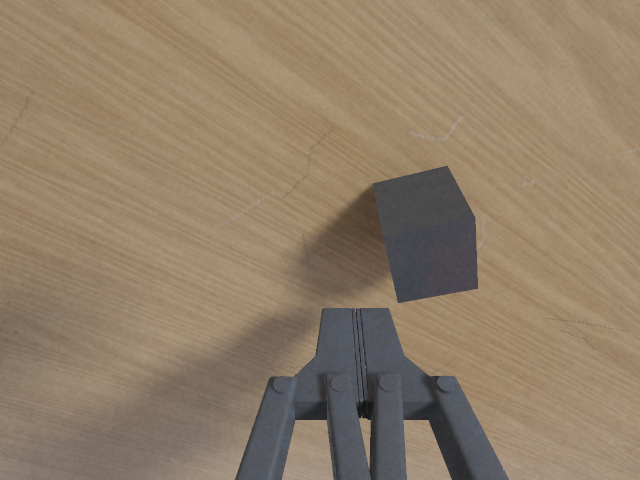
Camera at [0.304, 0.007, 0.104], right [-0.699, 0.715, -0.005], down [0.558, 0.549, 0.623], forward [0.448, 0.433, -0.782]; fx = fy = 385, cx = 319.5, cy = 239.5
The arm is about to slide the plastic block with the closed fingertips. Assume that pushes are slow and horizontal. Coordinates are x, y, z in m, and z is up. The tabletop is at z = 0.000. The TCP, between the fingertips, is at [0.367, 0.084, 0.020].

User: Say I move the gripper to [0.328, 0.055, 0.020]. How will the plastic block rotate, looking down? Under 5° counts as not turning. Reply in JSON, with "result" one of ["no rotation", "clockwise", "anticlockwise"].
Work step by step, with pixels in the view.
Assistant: The push goes from [355, 317] to [390, 191].
In the view, it goes mostly up.
The center of mass is at [422, 233]. Projected to the push's height, it's at [427, 248].
The push's line passes left of the center of mass.
Pushing up, left of the center of mass, turns it clockwise.
Answer: {"result": "clockwise"}

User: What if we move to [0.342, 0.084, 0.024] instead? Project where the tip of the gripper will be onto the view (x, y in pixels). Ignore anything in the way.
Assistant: [420, 287]

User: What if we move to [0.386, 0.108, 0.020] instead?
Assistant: [360, 370]

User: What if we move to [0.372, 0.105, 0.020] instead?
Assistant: [383, 350]

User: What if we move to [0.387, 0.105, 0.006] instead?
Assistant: [351, 336]

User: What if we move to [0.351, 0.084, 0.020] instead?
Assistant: [392, 294]

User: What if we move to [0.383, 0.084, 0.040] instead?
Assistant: [320, 392]

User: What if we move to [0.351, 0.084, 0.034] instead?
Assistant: [400, 331]
